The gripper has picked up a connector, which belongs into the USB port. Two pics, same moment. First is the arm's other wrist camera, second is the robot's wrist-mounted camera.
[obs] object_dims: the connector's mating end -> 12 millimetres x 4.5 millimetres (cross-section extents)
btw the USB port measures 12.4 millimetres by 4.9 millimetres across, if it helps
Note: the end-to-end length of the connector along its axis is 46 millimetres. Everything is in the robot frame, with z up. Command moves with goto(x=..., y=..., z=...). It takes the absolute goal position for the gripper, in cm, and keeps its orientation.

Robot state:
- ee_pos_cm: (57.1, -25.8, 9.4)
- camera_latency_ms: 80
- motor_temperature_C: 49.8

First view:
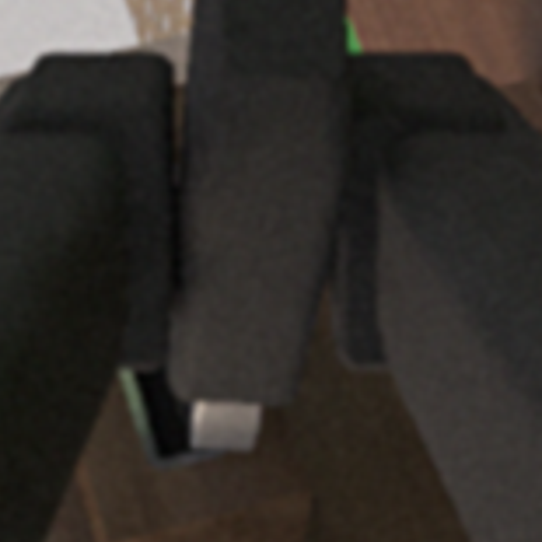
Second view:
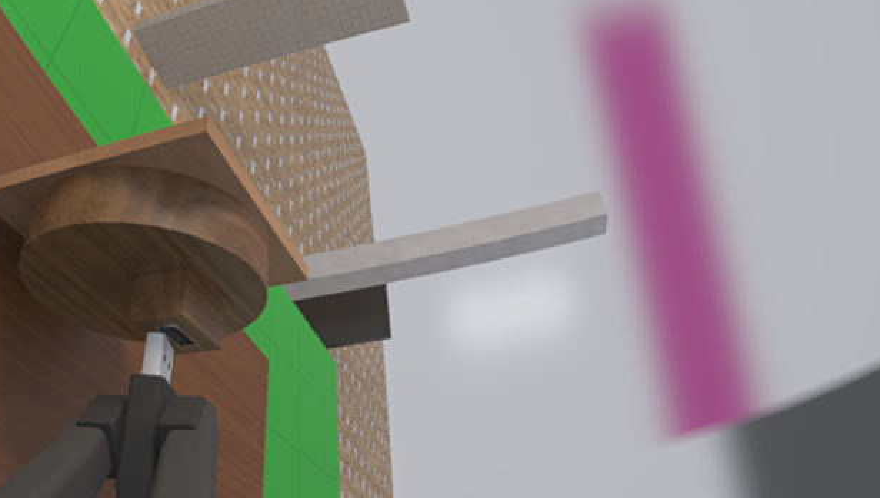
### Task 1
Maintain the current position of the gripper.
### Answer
goto(x=57.1, y=-25.8, z=9.4)
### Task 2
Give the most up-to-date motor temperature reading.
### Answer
49.8 C
